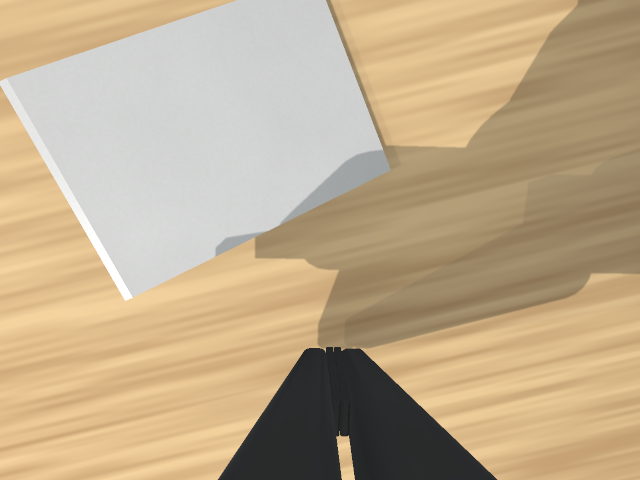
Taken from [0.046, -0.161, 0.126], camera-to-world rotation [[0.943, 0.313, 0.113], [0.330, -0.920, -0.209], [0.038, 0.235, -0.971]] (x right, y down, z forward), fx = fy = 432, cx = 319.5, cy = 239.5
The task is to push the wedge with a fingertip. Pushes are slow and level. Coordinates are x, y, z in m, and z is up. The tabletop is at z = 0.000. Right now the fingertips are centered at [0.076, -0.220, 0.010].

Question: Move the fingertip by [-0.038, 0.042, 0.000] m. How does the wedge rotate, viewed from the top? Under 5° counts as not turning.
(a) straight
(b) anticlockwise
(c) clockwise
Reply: b
